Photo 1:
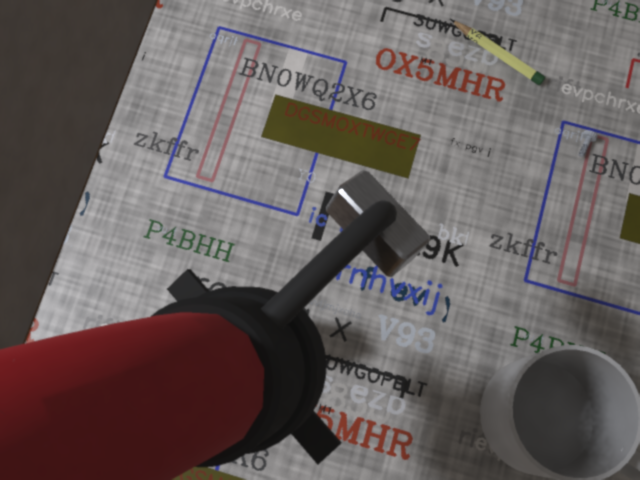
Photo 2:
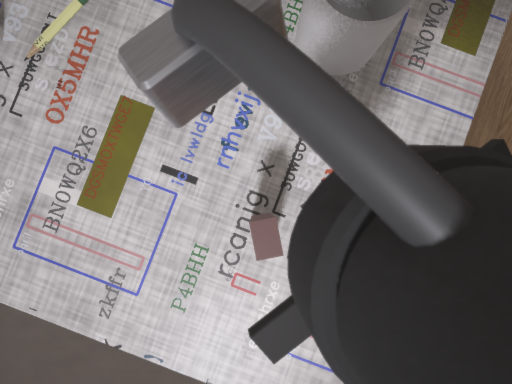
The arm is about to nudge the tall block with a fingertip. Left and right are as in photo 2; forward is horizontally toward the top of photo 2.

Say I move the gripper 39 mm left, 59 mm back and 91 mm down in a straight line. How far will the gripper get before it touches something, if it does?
About 39 mm
